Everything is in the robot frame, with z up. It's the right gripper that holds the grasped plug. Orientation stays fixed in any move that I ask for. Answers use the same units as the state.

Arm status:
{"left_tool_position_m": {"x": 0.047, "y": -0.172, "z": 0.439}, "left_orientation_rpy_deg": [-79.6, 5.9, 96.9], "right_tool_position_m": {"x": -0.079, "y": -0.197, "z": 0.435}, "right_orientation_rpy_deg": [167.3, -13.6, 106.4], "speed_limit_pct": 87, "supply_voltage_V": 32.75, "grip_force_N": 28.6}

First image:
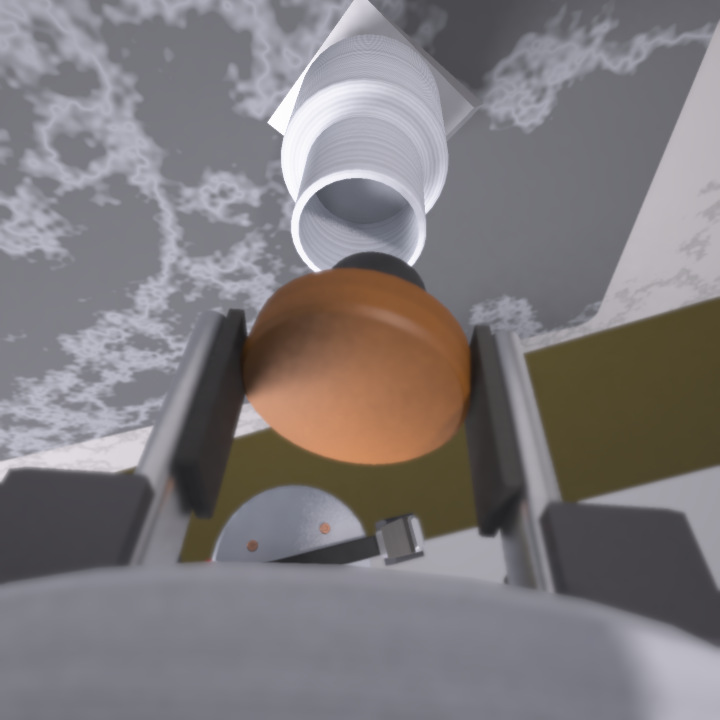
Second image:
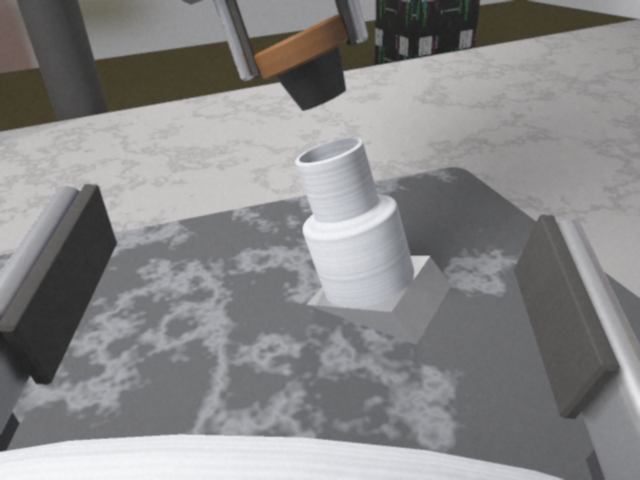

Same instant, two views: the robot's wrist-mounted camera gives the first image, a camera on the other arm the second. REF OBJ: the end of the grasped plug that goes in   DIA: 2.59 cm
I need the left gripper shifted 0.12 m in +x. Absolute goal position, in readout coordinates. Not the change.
{"x": 0.167, "y": -0.172, "z": 0.439}
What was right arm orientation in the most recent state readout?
[167.3, -13.6, 106.4]
